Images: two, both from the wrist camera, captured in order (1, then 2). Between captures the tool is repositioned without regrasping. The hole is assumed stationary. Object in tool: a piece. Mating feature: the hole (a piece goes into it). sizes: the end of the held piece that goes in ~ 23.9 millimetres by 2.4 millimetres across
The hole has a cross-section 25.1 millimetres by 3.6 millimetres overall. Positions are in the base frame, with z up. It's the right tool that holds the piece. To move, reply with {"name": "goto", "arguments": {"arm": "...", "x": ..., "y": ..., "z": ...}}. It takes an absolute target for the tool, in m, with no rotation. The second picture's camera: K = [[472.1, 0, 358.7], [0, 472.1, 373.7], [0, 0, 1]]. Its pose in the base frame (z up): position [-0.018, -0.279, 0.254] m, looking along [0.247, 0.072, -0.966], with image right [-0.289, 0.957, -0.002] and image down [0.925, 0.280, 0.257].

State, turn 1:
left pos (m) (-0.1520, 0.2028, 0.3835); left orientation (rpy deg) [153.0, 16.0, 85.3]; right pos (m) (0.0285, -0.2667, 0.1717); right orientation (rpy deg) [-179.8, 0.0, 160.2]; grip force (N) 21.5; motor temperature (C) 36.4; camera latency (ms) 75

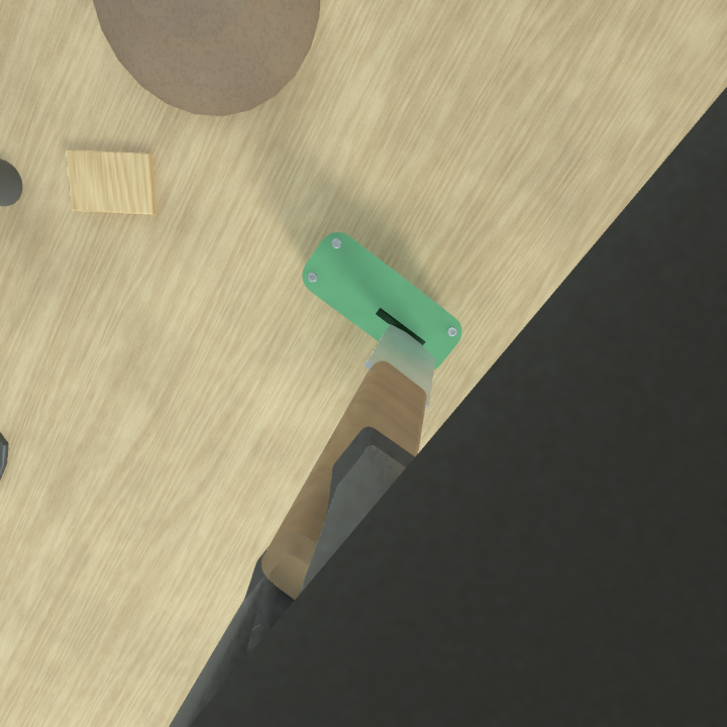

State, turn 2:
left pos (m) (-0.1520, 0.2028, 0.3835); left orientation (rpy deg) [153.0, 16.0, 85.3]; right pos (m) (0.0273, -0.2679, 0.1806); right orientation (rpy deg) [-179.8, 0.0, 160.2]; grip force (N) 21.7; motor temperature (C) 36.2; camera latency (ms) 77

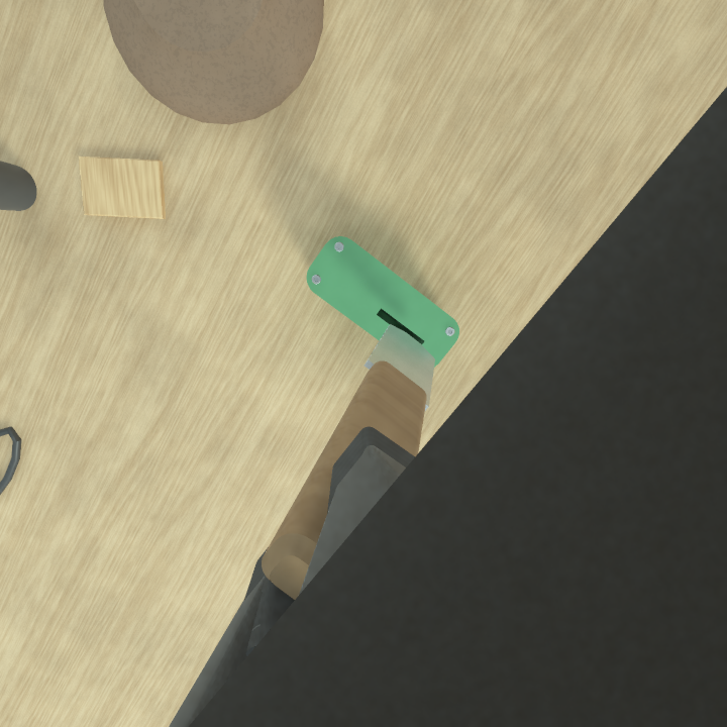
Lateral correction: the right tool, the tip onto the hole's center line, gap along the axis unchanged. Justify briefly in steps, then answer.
Now at (0.0273, -0.2679, 0.1806)
Move by (-0.0019, -0.0052, 0.0000)
x: 0.0273 - 0.0019 = 0.0254
y: -0.2679 - 0.0052 = -0.2731
z: 0.1806 + 0.0000 = 0.1806
Answer: {"name": "goto", "arguments": {"arm": "right", "x": 0.0254, "y": -0.2731, "z": 0.1806}}
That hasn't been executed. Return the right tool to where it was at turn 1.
{"name": "goto", "arguments": {"arm": "right", "x": 0.0285, "y": -0.2667, "z": 0.1717}}
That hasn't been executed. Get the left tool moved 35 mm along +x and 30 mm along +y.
{"name": "goto", "arguments": {"arm": "left", "x": -0.1170, "y": 0.2328, "z": 0.3835}}
